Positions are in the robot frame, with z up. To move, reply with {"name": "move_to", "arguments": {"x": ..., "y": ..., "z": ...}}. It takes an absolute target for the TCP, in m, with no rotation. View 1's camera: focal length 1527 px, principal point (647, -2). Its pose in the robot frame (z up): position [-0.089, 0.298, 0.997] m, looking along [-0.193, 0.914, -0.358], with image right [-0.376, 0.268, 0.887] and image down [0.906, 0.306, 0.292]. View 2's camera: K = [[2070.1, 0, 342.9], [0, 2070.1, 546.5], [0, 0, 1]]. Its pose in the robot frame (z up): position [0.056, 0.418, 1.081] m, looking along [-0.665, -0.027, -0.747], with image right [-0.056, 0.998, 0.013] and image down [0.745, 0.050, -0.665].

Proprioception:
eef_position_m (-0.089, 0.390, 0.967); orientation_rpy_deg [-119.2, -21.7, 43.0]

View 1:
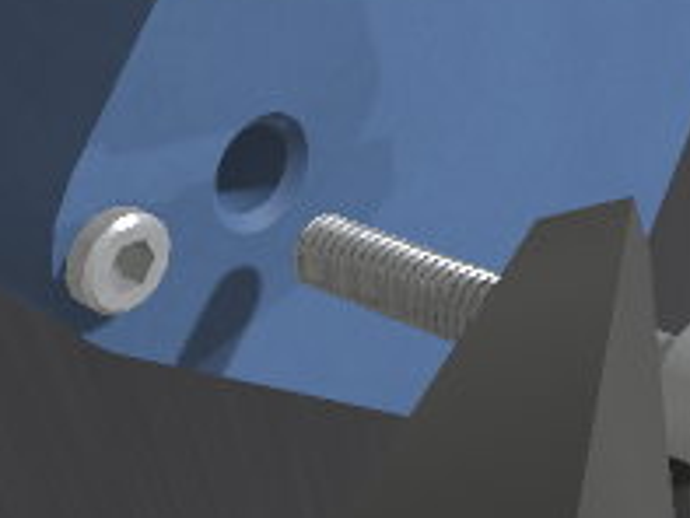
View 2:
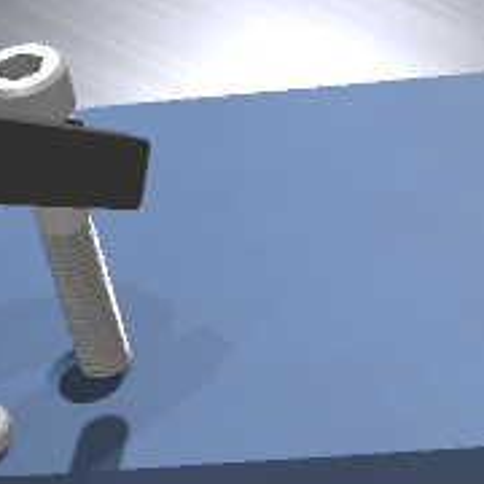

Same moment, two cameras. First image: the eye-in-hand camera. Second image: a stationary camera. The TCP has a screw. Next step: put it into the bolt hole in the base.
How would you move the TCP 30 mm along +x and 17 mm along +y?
{"name": "move_to", "arguments": {"x": -0.059, "y": 0.407, "z": 0.967}}
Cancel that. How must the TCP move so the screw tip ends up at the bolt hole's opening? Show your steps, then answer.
Now at (-0.089, 0.390, 0.967)
Move by (-0.003, -0.002, -0.005)
x: -0.089 - 0.003 = -0.092
y: 0.390 - 0.002 = 0.388
z: 0.967 - 0.005 = 0.962
So: {"name": "move_to", "arguments": {"x": -0.092, "y": 0.388, "z": 0.962}}
